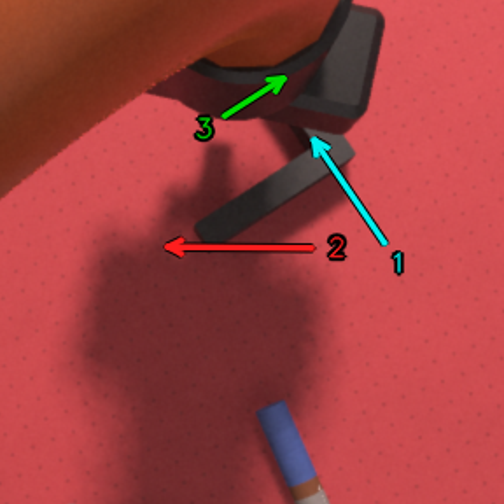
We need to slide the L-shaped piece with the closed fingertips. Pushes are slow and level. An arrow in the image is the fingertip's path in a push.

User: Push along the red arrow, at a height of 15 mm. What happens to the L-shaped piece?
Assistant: It slides, and turns clockwise by about 10° (seen from above).
